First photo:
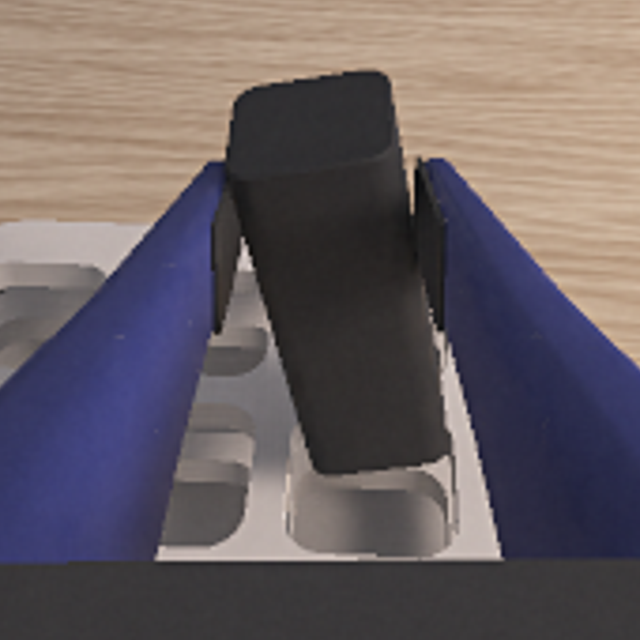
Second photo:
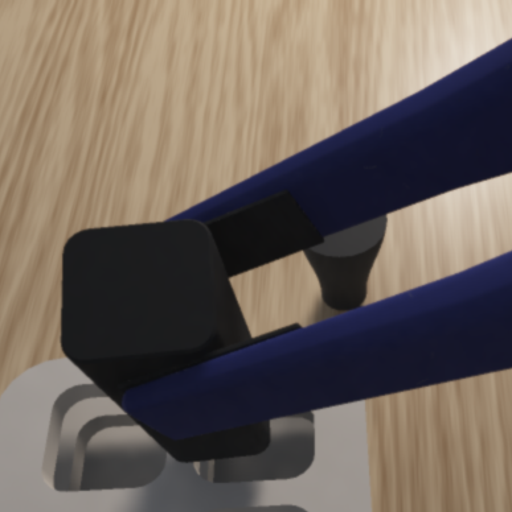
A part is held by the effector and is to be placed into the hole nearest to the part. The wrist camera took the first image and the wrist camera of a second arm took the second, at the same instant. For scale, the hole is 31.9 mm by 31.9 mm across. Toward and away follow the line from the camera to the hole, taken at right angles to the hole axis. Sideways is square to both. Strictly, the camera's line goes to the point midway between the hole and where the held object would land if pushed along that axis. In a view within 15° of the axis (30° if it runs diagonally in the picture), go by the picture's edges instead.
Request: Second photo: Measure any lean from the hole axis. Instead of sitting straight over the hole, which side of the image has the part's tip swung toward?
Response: Right
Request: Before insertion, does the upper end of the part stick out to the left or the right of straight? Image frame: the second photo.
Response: left
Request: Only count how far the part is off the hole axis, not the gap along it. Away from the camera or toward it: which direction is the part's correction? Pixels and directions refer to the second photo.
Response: Toward the camera.
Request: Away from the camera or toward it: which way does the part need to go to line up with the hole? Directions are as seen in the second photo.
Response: toward
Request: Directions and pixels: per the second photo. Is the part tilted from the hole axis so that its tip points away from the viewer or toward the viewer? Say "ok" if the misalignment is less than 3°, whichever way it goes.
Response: Away
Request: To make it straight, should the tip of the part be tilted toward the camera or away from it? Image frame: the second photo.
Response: The tip should be tilted 9° toward the camera.
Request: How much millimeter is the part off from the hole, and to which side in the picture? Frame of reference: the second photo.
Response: 8 mm to the left
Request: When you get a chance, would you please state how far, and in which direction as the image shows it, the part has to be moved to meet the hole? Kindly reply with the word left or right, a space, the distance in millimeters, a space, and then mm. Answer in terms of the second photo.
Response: right 8 mm
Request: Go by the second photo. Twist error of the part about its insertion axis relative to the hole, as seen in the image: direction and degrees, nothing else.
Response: counterclockwise 3°
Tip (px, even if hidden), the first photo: (377, 415)
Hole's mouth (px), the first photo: (371, 477)
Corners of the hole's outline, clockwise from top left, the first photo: (294, 405), (452, 412), (460, 559), (279, 551)
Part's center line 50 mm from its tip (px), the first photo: (331, 214)
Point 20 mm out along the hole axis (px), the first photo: (373, 407)
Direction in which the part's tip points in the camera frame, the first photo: [0.17, 0.82, 0.54]
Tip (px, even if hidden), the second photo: (218, 411)
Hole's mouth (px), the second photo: (254, 426)
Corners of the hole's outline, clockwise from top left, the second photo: (198, 378), (313, 372), (315, 477), (191, 484)
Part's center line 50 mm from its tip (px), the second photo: (167, 333)
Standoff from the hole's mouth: 0.008 m
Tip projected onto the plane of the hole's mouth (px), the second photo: (224, 425)
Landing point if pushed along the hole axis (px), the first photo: (376, 441)
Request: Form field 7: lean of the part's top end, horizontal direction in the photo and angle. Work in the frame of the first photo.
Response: Left, 10°
